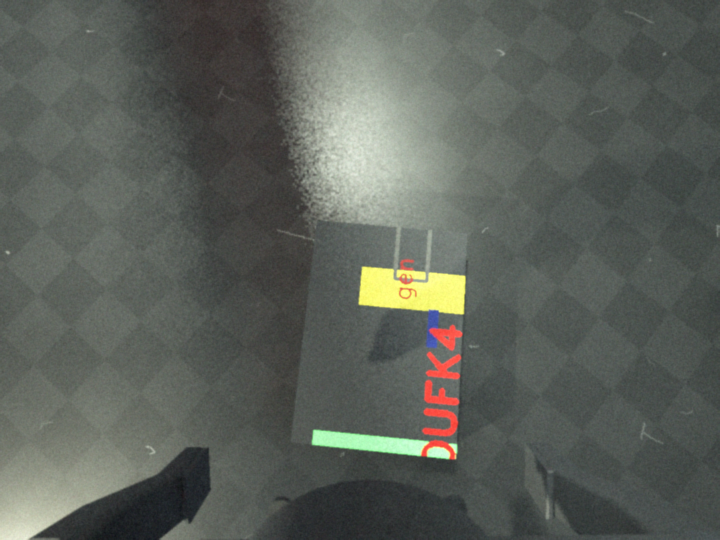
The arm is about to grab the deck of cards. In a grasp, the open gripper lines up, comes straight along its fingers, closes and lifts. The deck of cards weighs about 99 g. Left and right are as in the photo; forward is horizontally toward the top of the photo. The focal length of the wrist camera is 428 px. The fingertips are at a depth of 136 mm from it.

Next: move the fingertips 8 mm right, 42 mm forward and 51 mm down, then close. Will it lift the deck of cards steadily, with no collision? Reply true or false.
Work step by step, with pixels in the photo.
Open fingertips: [273, 339] and [493, 335]
Their height above the table: 8 mm
Way in: clear.
The fingers overlap it by 14 mm from their tips.
Width at the pads: 69 mm
Once gripped, the pads press on it about 5° from head-on.
Weight: about 99 g
Center of mass: [381, 334]
The pads can hold that.
Answer: true
